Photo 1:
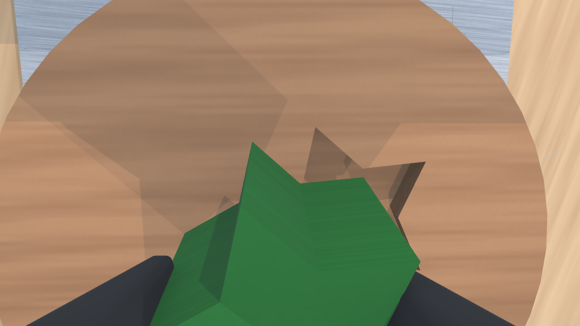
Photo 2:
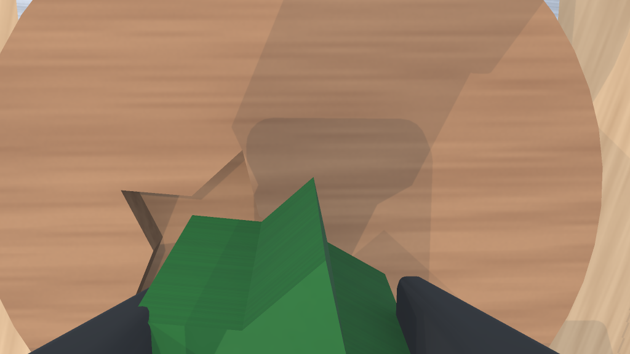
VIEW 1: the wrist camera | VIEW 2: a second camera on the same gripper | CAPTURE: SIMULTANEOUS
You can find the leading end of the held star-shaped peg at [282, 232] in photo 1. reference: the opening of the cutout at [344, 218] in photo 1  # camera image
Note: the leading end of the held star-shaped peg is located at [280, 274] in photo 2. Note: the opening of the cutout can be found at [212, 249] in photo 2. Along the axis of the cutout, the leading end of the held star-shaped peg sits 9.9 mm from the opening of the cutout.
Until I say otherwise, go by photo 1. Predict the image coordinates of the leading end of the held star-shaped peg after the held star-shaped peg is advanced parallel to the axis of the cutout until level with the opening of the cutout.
[281, 215]
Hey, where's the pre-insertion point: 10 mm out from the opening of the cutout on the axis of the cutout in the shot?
[352, 236]
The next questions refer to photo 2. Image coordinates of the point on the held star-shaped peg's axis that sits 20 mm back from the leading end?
[276, 333]
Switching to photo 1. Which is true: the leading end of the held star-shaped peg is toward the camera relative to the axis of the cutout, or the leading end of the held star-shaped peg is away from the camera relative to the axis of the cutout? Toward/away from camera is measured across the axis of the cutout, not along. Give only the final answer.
toward
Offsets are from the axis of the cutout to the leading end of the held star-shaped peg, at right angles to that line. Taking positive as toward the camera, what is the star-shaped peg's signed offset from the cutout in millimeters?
+3.6 mm
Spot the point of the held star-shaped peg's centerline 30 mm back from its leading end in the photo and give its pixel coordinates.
[288, 318]
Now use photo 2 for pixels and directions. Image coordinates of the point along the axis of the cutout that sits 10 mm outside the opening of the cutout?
[204, 271]
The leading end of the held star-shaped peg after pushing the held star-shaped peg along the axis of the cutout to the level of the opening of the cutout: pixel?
[281, 253]
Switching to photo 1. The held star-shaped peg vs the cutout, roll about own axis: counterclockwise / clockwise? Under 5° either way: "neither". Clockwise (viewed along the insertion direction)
neither
